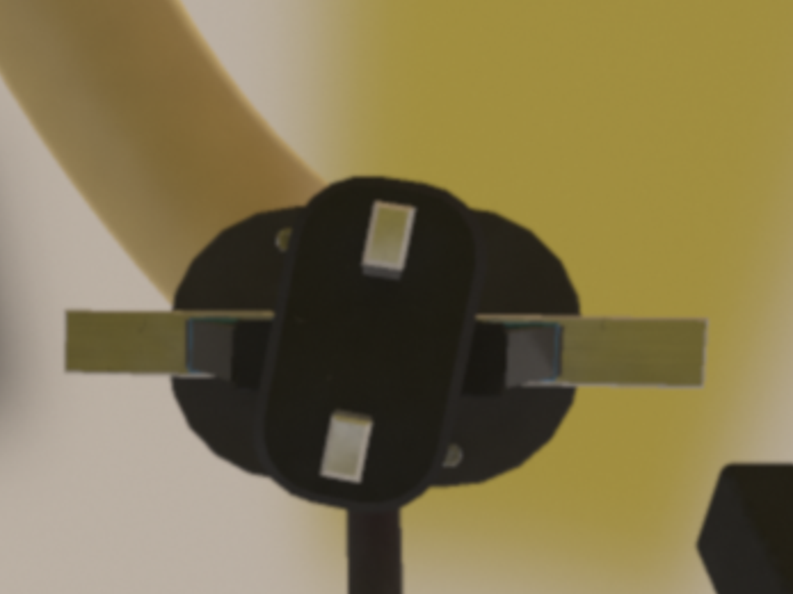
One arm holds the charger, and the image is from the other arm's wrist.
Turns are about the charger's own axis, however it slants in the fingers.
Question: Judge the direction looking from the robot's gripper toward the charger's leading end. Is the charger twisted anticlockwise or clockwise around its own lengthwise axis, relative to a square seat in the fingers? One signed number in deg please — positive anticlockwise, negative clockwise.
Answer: 9
